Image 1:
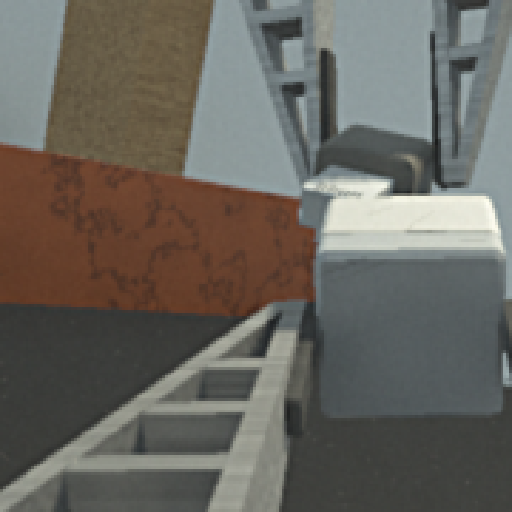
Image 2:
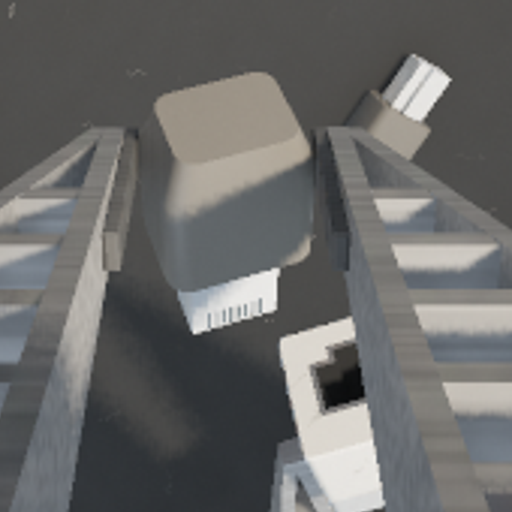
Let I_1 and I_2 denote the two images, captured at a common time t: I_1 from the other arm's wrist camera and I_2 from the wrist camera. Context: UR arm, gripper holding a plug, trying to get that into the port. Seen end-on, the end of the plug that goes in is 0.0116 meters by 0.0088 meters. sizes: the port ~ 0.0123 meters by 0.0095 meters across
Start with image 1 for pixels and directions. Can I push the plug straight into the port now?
Not yet. Tilt the plug's rear end 16.1 degrees left and 2.2 degrees away from the camera, pivoting on its leading end. Turn it 9.7 degrees clockwise, as seen from its rear end. Shift the plug 13 mm right and 2 mm toward the camera. Then push it straight in.
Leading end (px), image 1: (332, 213)
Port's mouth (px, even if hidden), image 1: (410, 272)
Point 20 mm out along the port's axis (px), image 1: (409, 229)
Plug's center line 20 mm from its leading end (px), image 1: (369, 183)
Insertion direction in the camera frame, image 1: [-0.01, 0.41, -0.91]
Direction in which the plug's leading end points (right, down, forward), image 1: [-0.29, 0.40, -0.87]
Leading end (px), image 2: (226, 303)
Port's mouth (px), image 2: (358, 377)
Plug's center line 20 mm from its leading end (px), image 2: (226, 209)
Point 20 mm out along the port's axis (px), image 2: (331, 311)
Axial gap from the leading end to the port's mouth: 29 mm
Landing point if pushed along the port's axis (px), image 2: (279, 400)
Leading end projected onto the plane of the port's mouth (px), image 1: (319, 273)
